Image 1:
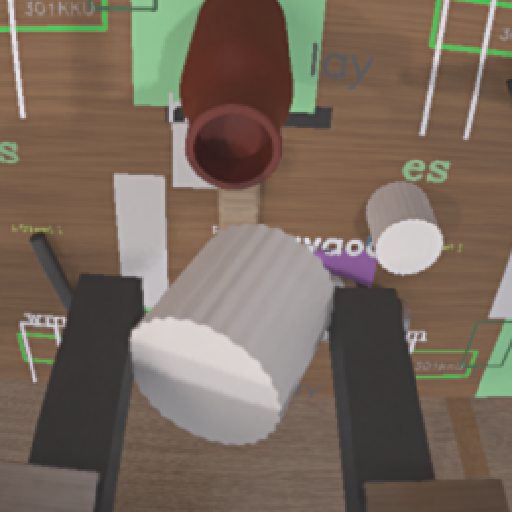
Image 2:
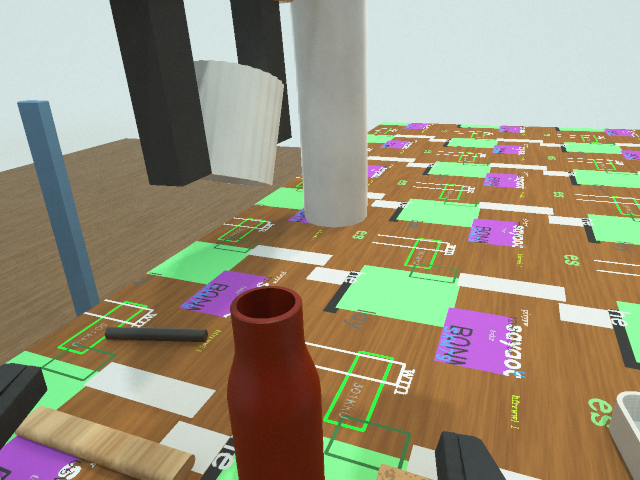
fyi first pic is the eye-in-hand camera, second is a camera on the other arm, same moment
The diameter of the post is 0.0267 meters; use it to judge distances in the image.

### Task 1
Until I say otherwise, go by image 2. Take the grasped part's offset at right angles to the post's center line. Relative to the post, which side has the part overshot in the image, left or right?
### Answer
Left
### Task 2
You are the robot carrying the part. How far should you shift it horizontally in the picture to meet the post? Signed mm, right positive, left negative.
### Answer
+10.4 mm
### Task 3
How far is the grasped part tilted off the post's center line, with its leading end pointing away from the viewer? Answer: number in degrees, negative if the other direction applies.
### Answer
-19.8
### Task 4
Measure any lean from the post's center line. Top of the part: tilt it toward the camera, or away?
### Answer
Toward
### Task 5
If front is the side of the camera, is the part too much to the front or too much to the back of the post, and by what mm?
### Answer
Too much to the front, 3.9 mm.
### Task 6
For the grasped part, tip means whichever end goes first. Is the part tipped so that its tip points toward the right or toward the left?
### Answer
Its tip points toward the left.
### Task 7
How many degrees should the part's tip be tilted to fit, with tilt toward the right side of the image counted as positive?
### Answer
12.6°
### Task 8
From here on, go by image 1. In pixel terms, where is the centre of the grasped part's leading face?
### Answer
(266, 286)
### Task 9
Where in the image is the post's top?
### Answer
(233, 149)
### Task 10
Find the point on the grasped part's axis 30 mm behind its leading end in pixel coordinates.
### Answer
(204, 379)
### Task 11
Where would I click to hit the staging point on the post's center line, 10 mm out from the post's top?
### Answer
(232, 168)
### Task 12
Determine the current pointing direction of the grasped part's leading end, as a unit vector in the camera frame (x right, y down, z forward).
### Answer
[0.39, -0.50, 0.77]
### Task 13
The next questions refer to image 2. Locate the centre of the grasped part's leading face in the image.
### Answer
(222, 179)
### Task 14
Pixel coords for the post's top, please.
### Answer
(266, 302)
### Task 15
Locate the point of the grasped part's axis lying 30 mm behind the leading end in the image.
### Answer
(233, 84)
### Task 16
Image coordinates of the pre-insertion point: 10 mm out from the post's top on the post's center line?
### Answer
(263, 278)
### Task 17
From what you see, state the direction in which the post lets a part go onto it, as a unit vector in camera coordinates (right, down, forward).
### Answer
[0.03, 0.92, 0.40]
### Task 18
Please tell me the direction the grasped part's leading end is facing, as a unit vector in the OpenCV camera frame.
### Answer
[-0.12, 0.99, 0.03]
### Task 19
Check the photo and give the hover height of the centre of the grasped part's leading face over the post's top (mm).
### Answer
49.1 mm
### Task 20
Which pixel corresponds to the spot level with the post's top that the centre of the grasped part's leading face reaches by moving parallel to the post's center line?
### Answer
(238, 311)
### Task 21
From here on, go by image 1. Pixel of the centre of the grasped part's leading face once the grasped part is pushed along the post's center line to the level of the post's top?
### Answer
(264, 172)
